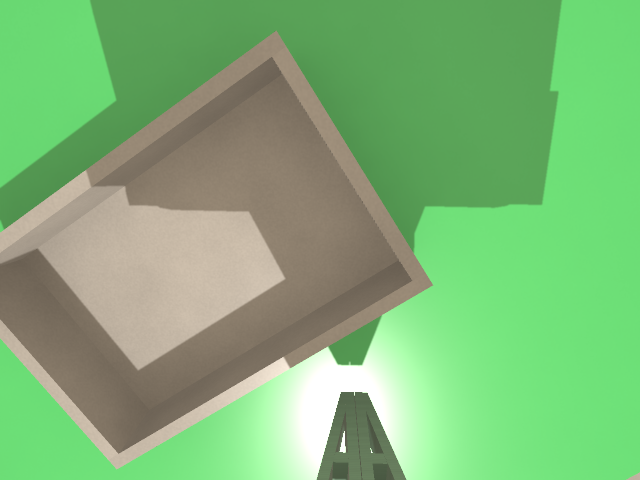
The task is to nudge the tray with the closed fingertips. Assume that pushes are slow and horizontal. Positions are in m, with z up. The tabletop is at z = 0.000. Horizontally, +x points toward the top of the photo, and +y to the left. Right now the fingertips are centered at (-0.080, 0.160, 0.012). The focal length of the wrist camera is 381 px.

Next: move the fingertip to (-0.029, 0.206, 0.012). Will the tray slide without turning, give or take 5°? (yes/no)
no

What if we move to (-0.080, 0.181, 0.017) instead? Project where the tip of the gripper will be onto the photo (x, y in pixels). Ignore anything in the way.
(287, 410)
